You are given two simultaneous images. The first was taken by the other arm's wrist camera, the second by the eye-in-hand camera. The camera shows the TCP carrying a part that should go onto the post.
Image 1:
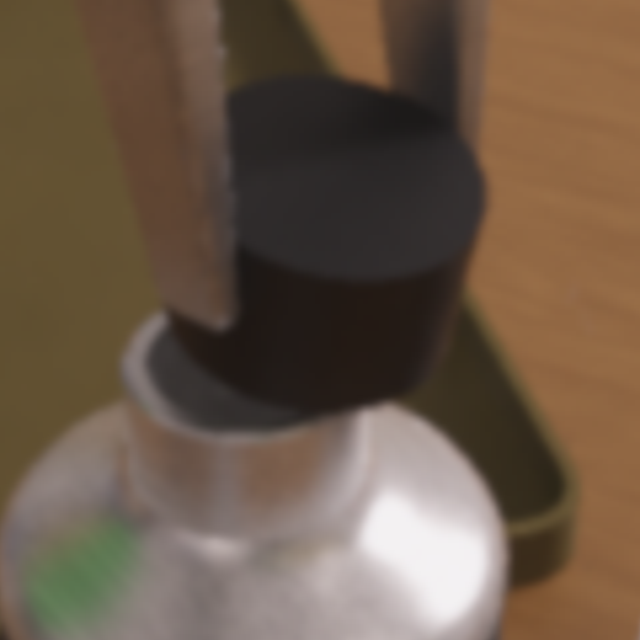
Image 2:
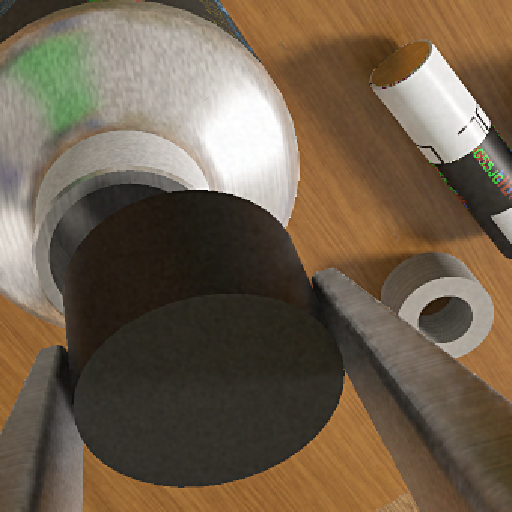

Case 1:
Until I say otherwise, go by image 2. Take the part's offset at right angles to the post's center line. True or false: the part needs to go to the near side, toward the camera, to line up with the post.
True
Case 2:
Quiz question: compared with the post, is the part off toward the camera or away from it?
Away from it
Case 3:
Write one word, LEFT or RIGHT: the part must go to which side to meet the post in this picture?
LEFT
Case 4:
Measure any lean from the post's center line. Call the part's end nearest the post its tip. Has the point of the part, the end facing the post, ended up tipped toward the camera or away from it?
Toward the camera
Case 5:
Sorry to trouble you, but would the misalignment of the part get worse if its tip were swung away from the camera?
No
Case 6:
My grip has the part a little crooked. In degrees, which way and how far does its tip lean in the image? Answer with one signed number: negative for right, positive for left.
3°
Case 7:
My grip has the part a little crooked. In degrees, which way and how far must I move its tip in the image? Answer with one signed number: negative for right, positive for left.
-3°
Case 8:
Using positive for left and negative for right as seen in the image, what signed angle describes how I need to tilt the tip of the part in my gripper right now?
-3°
